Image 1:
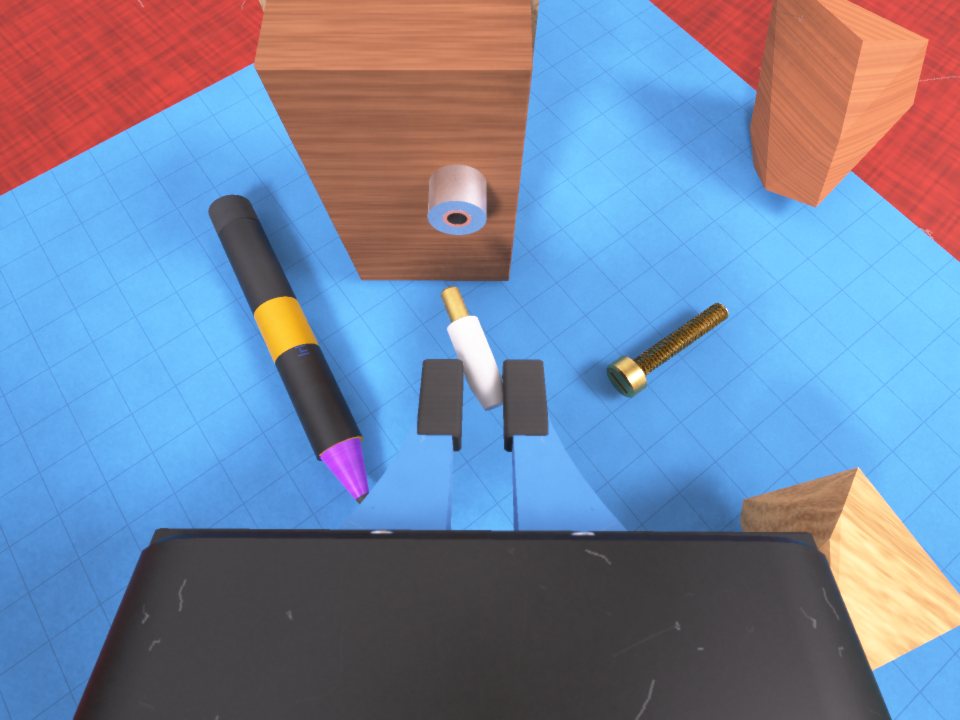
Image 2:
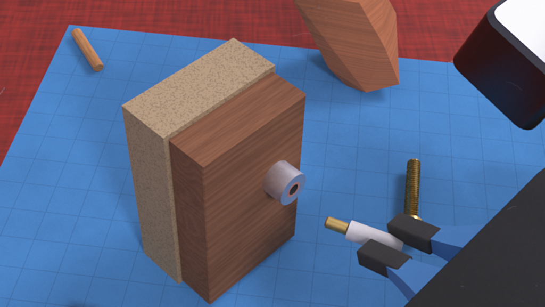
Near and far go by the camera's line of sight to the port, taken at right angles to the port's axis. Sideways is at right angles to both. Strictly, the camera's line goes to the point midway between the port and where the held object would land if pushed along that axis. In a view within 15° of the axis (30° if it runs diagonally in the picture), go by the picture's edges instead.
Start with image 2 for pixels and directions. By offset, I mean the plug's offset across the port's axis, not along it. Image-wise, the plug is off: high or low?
Low
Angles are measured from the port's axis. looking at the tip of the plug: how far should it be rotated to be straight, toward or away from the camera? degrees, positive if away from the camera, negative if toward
+13.1°
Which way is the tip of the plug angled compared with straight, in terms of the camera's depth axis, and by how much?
Toward the camera, 13.1°
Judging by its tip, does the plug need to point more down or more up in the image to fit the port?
up
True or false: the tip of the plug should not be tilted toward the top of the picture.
False
